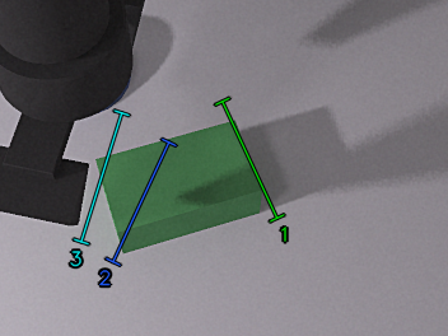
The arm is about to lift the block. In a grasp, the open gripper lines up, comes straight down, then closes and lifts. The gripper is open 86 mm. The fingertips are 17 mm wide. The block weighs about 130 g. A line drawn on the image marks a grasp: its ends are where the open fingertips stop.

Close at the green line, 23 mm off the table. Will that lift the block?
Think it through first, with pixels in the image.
Open fingertips: [222, 101] and [277, 218]
Way in: clear.
The fingers overlap it by 10 mm from their tips.
Width at the pads: 48 mm
Once gripped, the pads press on it head-on.
Weight: about 130 g
Center of mass: [179, 186], 42 mm horizontally from the middle of where it's gripped
The pads can hold that.
Answer: Yes
